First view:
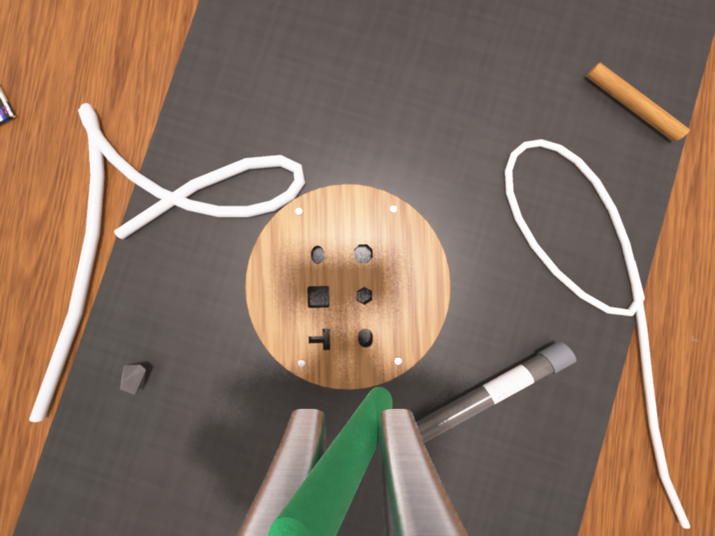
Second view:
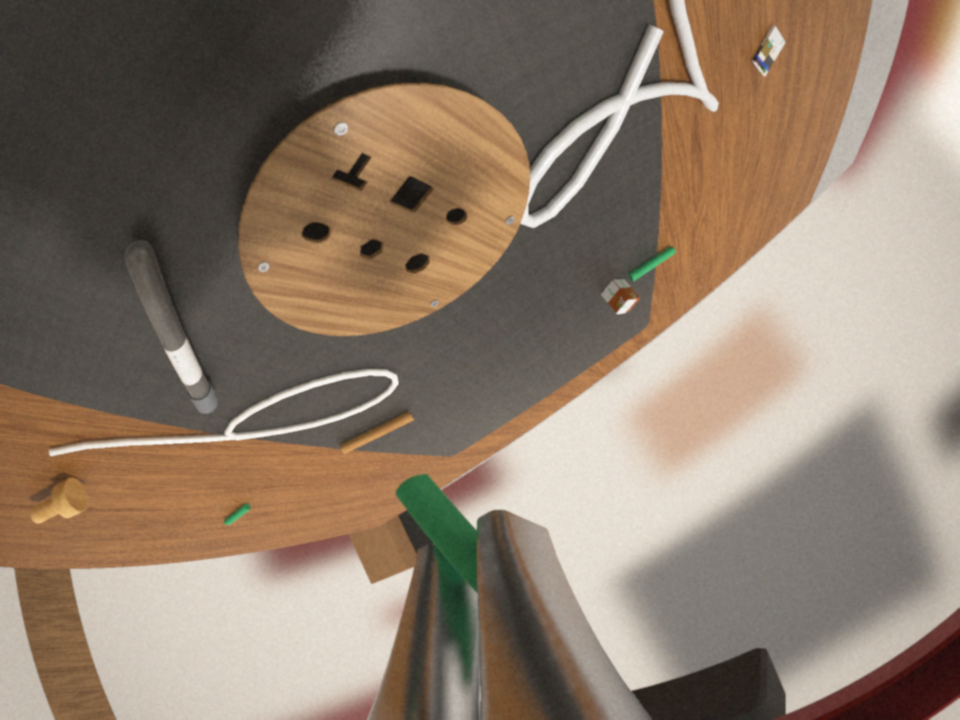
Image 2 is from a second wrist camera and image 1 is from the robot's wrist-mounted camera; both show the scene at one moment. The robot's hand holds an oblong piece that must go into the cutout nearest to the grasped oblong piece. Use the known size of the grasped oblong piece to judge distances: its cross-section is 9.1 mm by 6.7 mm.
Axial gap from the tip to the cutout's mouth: 87 mm
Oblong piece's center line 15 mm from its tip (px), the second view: [456, 538]
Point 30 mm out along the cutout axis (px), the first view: [368, 351]
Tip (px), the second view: [412, 485]
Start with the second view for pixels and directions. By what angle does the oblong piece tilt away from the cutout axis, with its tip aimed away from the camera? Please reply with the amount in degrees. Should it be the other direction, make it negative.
13.2
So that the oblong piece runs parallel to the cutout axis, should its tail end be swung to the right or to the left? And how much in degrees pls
12.5° left
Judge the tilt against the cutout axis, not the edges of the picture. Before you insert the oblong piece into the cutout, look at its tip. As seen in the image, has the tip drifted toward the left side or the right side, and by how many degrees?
The left side, 12.5 degrees
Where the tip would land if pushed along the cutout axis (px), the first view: [365, 339]
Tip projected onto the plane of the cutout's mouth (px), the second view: [315, 233]
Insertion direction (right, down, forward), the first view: [0.00, 0.04, 1.00]
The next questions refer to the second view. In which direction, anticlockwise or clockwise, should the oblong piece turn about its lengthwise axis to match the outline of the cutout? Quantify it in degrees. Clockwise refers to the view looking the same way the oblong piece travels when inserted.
1.4° anticlockwise
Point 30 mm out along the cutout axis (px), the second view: [336, 295]
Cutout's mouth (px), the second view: [316, 233]
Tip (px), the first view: [380, 403]
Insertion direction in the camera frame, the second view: [-0.46, -0.79, 0.41]
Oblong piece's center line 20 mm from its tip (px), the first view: [358, 440]
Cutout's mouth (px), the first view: [365, 338]
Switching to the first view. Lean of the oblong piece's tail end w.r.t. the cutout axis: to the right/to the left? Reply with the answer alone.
Left
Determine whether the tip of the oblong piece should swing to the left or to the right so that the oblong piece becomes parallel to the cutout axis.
Left
